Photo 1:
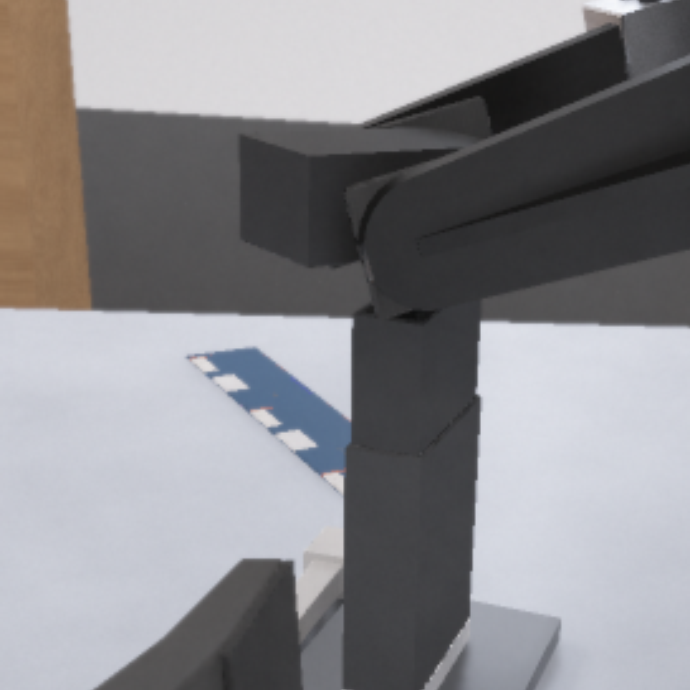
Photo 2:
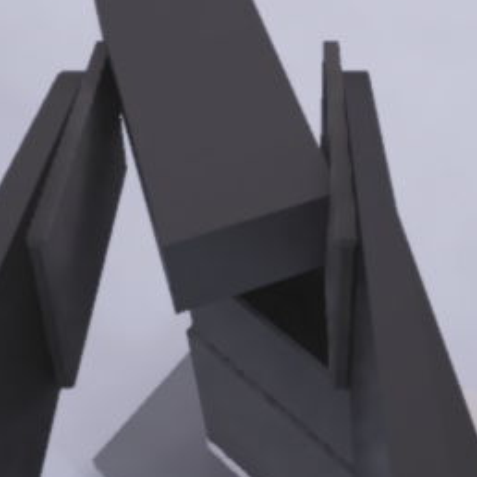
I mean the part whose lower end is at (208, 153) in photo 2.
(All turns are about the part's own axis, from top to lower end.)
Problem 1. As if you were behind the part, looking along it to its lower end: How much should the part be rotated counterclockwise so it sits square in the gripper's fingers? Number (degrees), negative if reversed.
-20
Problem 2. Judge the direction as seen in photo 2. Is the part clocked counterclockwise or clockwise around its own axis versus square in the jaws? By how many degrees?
Counterclockwise, 20°
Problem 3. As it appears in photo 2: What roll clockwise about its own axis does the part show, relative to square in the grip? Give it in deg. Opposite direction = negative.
-20
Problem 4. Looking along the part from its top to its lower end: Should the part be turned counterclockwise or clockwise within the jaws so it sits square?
Clockwise
